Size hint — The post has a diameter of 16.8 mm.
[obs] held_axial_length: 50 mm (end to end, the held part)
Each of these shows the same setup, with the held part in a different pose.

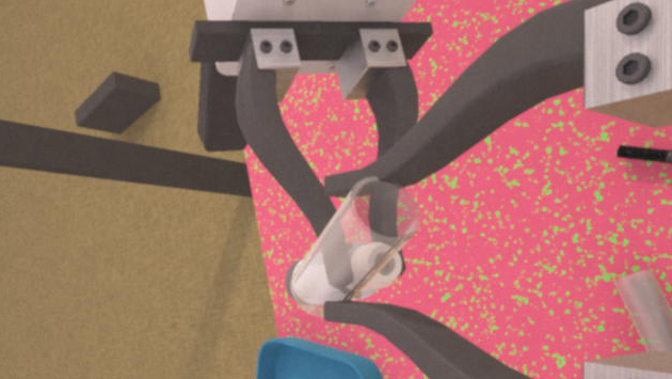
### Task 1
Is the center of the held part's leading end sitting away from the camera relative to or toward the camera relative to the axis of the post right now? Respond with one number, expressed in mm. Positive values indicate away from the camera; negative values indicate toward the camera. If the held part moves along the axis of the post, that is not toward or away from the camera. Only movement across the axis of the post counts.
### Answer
-27.9
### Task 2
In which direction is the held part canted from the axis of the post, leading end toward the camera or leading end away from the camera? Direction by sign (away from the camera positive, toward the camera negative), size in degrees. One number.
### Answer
-5
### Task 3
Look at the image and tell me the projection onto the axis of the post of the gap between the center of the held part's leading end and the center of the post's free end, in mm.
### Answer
3.6 mm

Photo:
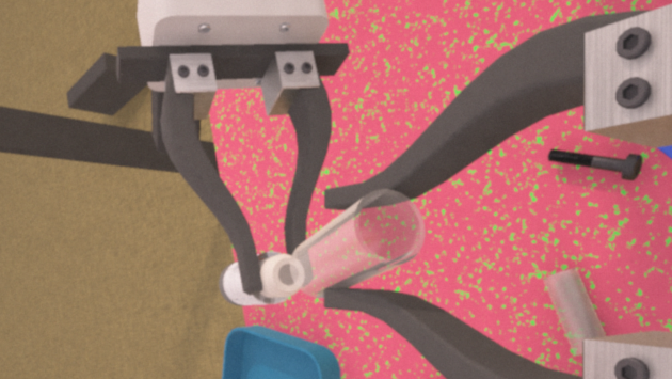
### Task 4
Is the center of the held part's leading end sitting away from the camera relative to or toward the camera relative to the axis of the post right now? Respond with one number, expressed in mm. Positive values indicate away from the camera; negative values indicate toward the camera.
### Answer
-0.1
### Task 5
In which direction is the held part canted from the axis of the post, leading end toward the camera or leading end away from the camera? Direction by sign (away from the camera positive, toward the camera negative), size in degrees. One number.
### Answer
-2
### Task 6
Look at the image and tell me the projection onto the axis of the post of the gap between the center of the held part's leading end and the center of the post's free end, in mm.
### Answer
31.0 mm

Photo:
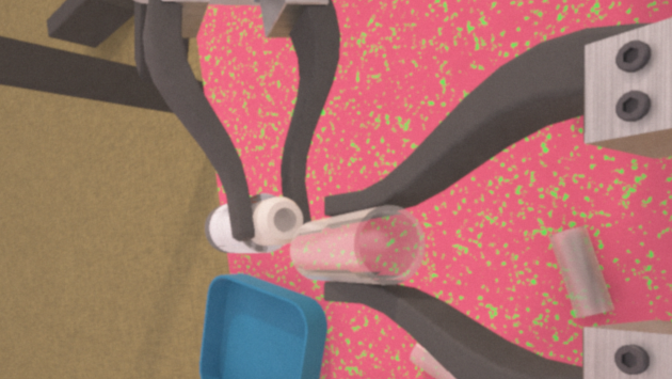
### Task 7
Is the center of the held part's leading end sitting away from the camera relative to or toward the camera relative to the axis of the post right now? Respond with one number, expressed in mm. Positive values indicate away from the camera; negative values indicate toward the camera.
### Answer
+8.4
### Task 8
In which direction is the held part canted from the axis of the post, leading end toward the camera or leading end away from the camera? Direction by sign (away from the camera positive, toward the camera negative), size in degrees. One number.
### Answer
+2
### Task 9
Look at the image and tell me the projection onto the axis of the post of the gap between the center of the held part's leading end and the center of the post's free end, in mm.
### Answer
6.9 mm

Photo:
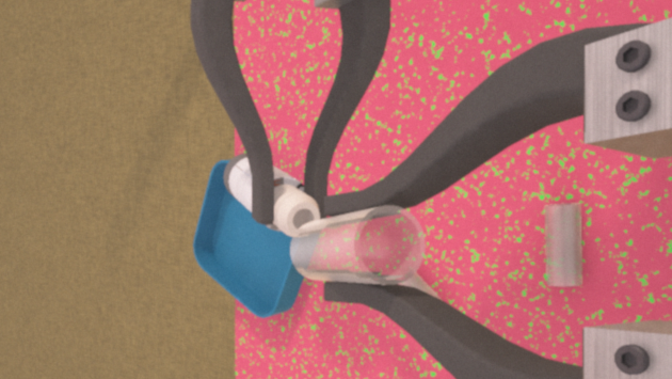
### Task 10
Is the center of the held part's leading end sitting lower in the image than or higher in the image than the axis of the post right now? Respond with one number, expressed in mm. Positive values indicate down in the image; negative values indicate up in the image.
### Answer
+3.8
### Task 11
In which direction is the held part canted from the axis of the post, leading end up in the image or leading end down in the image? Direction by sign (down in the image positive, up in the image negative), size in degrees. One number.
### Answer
+20
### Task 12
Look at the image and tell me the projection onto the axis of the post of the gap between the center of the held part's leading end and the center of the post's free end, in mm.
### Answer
23.4 mm

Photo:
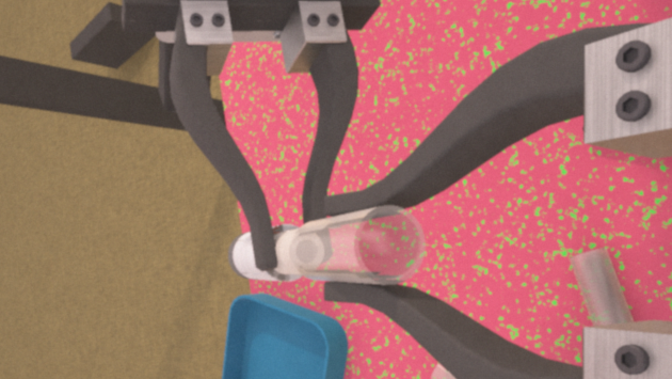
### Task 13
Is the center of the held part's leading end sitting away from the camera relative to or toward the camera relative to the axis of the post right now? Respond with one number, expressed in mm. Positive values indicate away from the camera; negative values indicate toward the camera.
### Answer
0.0
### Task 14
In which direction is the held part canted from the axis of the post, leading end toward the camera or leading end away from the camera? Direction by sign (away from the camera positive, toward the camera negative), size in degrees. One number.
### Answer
0
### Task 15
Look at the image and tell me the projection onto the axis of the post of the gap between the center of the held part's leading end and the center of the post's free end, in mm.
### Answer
10.7 mm

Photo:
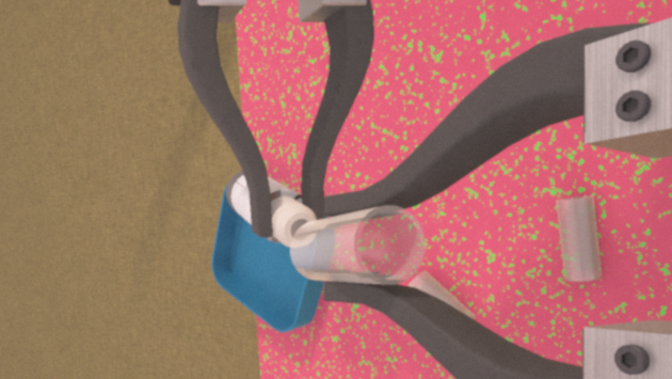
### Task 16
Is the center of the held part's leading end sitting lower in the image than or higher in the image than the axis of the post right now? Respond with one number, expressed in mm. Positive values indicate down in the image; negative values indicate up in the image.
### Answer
+0.9
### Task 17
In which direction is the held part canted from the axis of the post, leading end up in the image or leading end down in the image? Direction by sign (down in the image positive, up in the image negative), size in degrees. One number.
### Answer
+17
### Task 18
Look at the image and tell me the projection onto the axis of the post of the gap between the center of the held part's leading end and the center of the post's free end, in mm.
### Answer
24.4 mm

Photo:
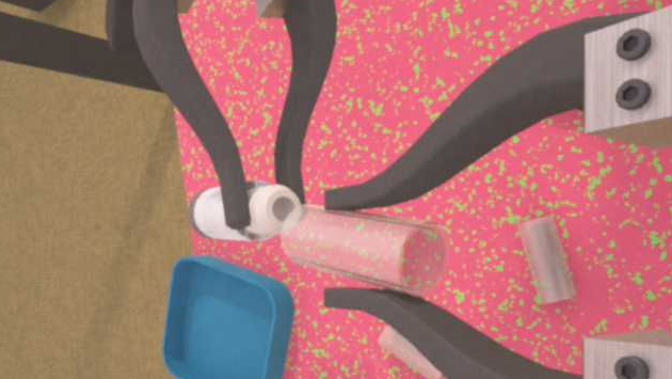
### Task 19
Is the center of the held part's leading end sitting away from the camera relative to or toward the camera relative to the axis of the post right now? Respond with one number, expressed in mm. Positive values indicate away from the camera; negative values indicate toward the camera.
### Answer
+5.2
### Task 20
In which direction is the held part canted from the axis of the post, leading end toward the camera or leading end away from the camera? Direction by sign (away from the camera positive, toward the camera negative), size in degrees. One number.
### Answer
-12
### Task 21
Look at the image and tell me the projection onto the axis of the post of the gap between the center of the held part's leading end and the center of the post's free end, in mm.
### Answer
4.8 mm

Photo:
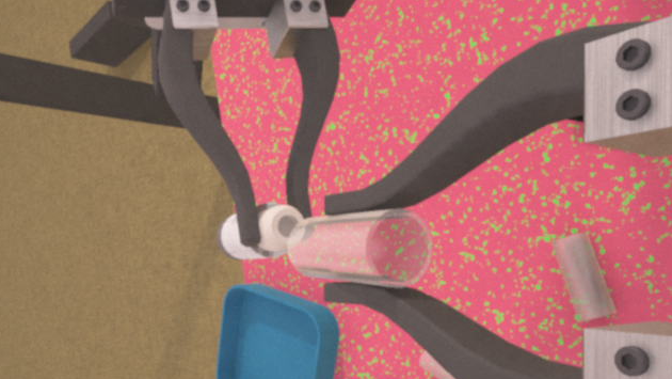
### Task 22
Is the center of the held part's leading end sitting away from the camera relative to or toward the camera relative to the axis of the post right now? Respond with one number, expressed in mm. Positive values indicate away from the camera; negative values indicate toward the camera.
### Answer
+0.8
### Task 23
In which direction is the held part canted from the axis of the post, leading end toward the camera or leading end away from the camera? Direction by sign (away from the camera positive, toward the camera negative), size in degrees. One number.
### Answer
-4
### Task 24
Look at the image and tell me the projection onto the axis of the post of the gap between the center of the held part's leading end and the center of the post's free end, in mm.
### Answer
21.0 mm
